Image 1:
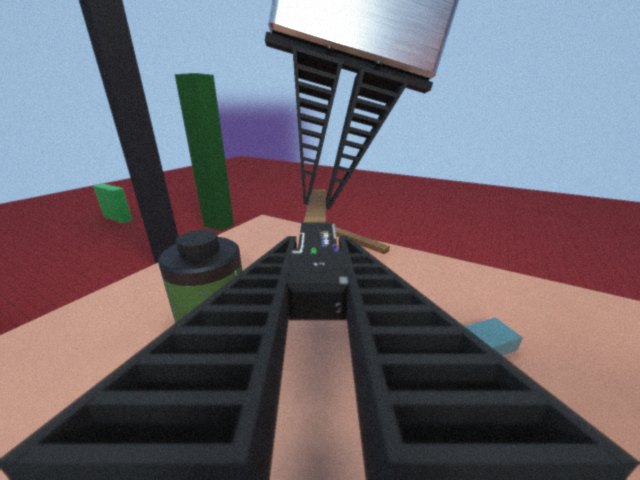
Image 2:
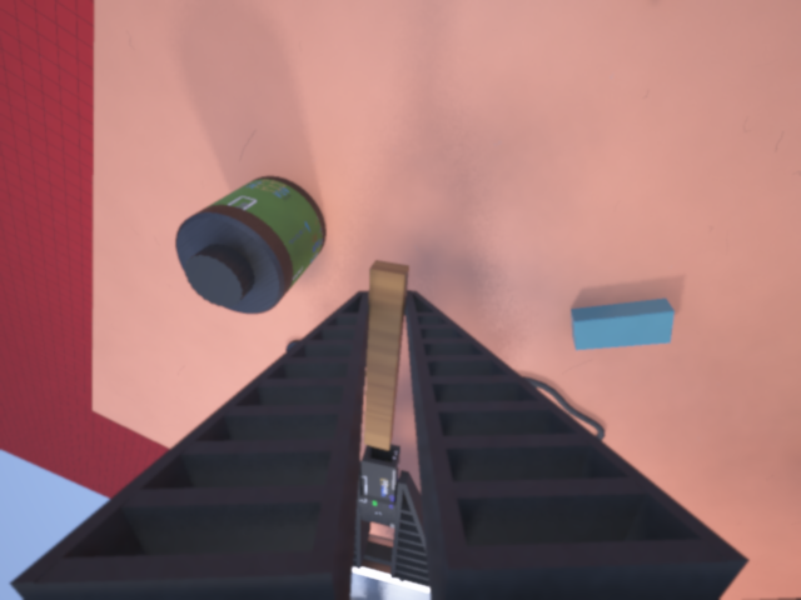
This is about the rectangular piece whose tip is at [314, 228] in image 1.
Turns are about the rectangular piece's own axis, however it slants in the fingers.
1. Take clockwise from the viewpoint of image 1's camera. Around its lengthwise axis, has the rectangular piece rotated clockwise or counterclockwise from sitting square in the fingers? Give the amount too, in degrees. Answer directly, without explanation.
15 degrees counterclockwise

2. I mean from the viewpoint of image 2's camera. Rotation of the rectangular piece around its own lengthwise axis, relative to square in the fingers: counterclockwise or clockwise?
Clockwise

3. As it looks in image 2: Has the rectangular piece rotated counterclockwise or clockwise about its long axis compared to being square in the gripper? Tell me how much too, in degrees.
15 degrees clockwise

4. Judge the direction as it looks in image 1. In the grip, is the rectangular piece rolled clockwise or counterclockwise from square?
Counterclockwise
